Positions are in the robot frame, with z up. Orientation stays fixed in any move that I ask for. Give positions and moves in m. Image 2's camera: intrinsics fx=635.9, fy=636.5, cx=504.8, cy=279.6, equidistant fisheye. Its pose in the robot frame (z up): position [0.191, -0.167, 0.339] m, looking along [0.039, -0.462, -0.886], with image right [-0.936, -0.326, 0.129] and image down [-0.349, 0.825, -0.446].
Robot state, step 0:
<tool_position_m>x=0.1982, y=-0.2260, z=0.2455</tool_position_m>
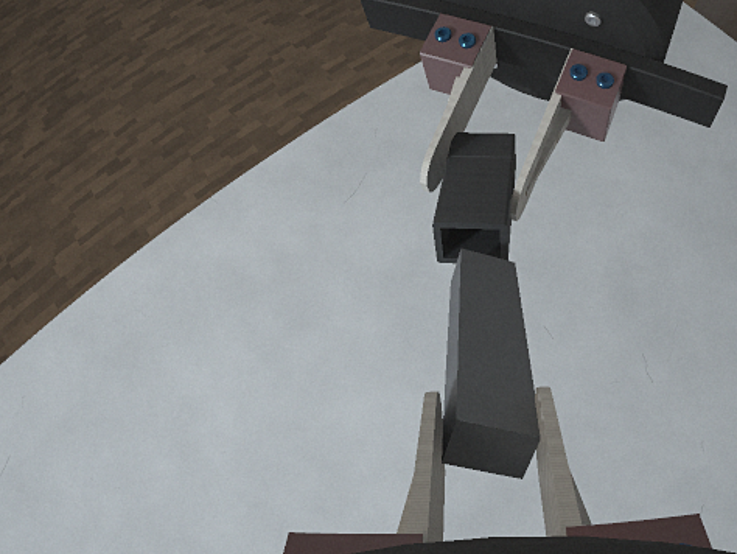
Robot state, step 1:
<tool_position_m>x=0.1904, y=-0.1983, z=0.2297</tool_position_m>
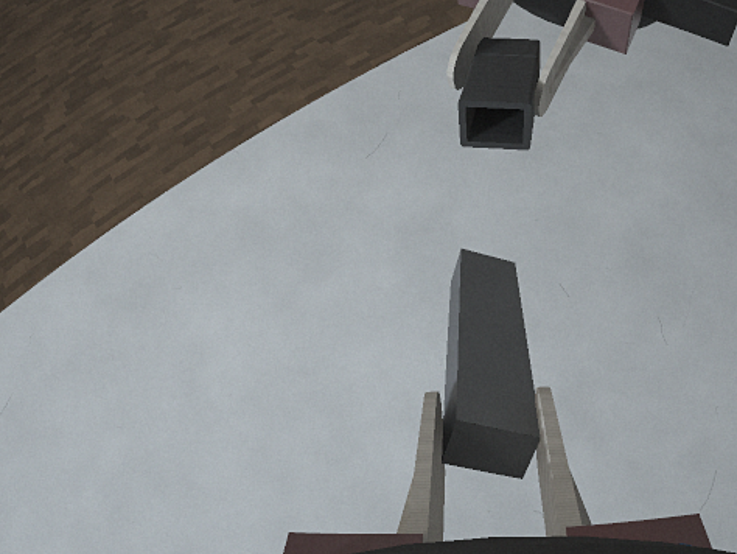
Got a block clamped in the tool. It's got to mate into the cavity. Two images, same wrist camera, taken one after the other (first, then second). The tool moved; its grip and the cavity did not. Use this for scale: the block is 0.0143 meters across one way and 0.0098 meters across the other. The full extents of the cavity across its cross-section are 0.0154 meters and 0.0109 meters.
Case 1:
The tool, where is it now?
x=0.1904, y=-0.1983, z=0.2297

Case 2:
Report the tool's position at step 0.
x=0.1982, y=-0.2260, z=0.2455
